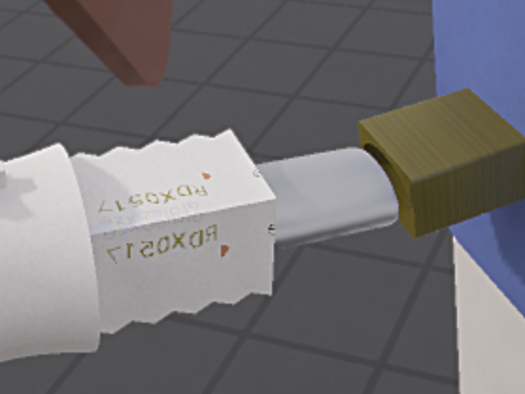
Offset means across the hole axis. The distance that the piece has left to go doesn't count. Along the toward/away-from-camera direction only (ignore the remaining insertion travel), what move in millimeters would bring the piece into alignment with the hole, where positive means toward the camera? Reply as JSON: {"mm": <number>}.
{"mm": -23}
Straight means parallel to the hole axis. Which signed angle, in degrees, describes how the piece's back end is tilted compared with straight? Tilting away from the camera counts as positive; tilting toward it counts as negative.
-6°
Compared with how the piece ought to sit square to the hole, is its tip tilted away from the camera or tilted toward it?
Away from the camera
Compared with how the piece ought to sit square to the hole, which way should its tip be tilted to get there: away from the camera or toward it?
Toward it
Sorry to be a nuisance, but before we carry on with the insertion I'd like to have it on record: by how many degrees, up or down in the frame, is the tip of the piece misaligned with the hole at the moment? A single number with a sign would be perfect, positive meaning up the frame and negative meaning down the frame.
-7°
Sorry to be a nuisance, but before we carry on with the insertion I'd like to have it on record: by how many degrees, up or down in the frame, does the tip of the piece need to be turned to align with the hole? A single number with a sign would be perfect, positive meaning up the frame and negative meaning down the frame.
+7°
